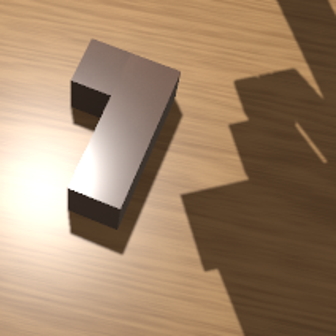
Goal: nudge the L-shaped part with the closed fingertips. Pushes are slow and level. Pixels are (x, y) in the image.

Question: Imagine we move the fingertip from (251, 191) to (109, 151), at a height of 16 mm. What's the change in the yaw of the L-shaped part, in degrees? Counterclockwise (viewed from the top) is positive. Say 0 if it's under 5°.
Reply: -38

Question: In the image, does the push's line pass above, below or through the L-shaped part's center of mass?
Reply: Below it

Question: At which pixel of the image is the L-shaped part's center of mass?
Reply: (119, 127)

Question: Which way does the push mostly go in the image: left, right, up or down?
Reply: left
